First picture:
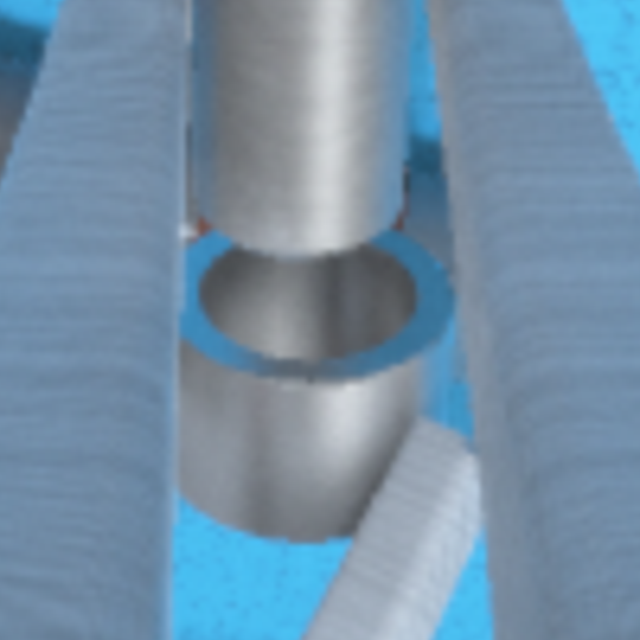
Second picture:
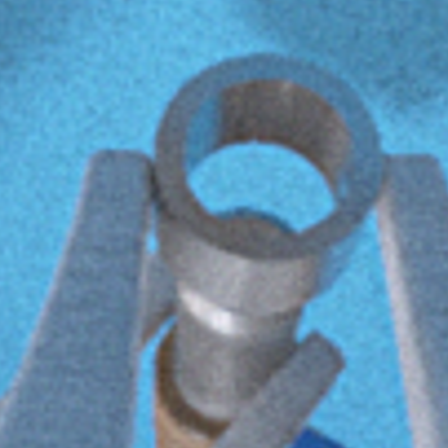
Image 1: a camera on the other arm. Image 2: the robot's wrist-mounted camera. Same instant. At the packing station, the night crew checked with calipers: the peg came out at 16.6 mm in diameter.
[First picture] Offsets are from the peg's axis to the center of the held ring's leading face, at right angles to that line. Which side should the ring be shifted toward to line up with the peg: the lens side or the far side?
the lens side
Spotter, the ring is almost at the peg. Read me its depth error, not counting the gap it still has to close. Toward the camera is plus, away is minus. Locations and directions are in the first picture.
-3.0 mm
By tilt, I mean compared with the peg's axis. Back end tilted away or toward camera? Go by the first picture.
away
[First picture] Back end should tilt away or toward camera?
toward
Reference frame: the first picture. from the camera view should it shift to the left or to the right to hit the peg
to the left
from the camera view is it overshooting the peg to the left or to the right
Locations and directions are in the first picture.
to the right
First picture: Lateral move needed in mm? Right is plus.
-1.1 mm
